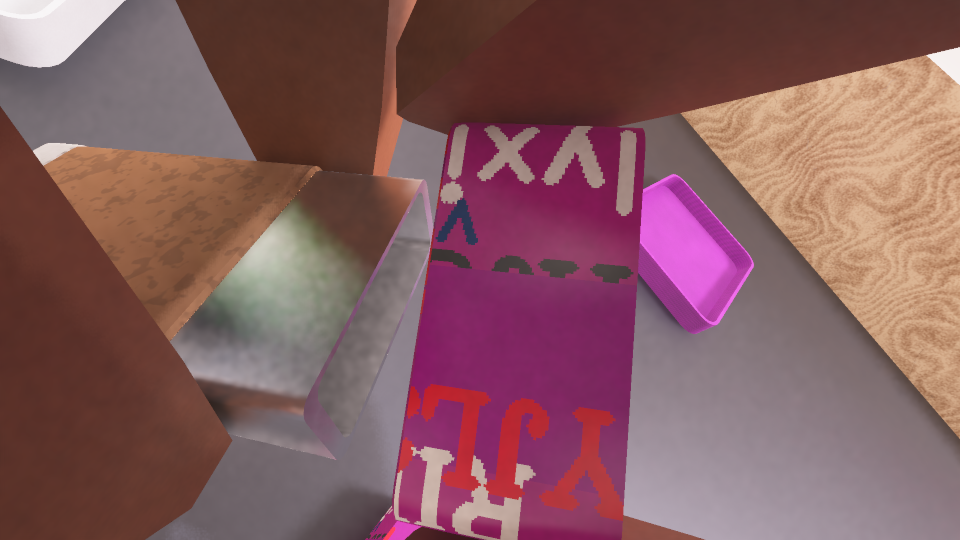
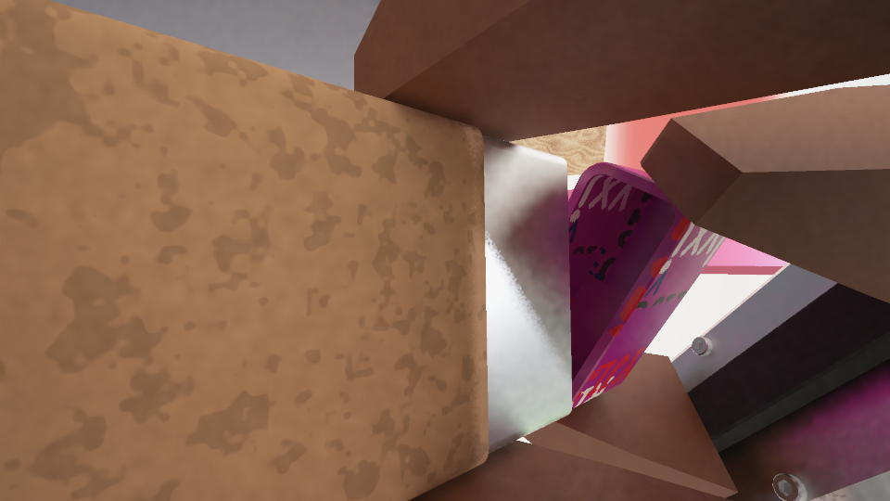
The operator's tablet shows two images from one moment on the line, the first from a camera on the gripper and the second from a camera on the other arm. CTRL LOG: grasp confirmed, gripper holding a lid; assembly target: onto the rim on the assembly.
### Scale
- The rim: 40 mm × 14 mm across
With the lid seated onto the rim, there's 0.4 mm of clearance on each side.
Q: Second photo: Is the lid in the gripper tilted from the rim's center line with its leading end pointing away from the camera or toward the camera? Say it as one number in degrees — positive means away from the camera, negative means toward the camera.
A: 1
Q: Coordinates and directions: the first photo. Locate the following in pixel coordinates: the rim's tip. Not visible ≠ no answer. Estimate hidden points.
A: [389, 298]
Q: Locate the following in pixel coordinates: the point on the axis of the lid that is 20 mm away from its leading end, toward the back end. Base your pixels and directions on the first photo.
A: [607, 330]
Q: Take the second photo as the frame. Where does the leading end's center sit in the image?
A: [572, 296]
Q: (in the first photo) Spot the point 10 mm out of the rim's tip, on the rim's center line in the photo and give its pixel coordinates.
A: [459, 309]
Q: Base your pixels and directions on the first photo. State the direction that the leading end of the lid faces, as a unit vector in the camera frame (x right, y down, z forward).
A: [-0.98, -0.10, 0.18]
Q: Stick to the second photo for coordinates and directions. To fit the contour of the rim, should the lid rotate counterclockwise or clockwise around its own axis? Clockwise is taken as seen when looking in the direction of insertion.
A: clockwise
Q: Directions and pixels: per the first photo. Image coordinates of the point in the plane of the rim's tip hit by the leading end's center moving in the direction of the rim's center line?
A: [379, 301]
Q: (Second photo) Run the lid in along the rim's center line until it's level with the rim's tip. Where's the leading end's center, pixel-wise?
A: [543, 300]
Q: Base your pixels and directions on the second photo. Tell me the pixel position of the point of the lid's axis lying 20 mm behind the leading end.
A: [626, 286]
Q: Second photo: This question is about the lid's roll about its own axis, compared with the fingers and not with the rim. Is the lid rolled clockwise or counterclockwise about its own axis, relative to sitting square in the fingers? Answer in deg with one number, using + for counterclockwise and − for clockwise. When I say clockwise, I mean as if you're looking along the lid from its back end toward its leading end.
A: -10
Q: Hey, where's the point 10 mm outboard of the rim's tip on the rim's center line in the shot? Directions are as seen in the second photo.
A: [565, 281]
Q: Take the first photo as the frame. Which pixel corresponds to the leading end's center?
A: [441, 310]
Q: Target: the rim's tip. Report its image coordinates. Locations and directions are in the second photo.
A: [531, 284]
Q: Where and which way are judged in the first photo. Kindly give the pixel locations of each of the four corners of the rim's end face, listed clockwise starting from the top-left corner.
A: [425, 174], [435, 240], [341, 465], [298, 413]
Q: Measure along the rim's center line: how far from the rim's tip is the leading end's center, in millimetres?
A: 8 mm
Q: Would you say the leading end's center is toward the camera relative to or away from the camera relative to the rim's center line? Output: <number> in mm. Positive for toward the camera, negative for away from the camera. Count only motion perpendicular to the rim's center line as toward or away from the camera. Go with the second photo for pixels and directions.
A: 2
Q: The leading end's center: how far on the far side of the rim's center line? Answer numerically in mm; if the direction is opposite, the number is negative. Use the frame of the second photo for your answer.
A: -2
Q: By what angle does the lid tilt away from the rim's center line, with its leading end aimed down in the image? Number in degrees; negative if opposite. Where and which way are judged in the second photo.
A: 2
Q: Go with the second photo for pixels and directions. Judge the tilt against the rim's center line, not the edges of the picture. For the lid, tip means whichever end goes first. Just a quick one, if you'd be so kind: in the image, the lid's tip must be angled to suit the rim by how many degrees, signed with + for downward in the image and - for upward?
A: -2°
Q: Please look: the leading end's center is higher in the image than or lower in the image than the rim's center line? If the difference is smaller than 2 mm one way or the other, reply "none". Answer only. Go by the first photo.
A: none
